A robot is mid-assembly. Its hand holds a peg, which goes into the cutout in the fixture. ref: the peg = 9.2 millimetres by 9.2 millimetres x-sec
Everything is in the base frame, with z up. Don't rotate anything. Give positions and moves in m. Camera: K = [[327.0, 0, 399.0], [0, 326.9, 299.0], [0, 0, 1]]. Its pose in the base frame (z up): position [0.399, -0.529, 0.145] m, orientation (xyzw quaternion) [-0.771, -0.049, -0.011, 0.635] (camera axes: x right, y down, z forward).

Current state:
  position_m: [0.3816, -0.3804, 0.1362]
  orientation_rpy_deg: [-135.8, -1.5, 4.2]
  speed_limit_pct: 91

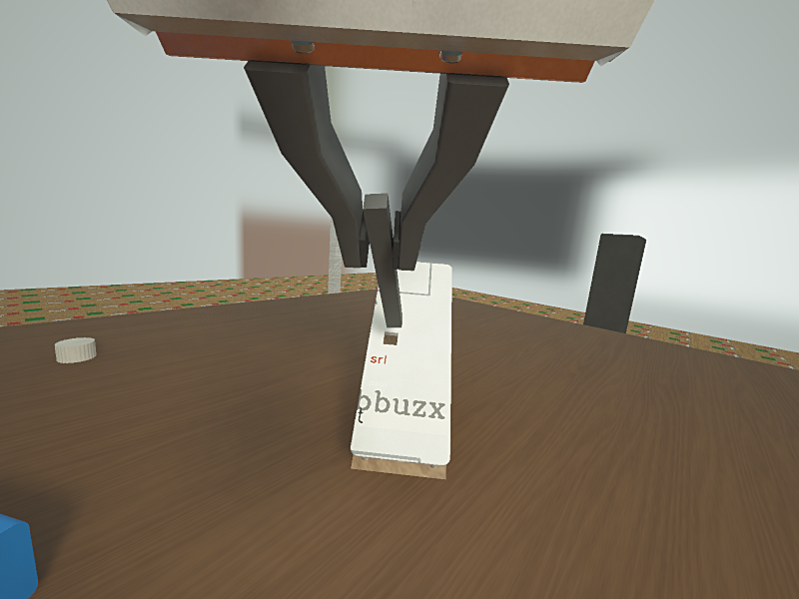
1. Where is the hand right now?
[0.3816, -0.3804, 0.1362]

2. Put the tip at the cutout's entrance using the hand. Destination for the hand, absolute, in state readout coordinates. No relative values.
[0.3788, -0.3628, 0.1195]
